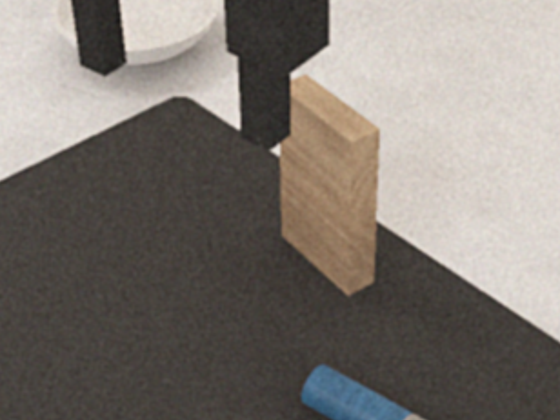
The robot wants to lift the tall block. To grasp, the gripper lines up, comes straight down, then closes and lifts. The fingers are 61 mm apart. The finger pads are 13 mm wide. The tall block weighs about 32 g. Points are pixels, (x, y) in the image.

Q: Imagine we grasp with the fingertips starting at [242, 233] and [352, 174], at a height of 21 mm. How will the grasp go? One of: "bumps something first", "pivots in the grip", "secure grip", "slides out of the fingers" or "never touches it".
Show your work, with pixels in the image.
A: Way in: clear.
The fingers overlap it by 59 mm from their tips.
Width at the pads: 13 mm
Once gripped, the pads press on it head-on.
Weight: about 32 g
Center of mass: [327, 186], 17 mm horizontally from the middle of where it's gripped
The pads can hold that.
Answer: secure grip
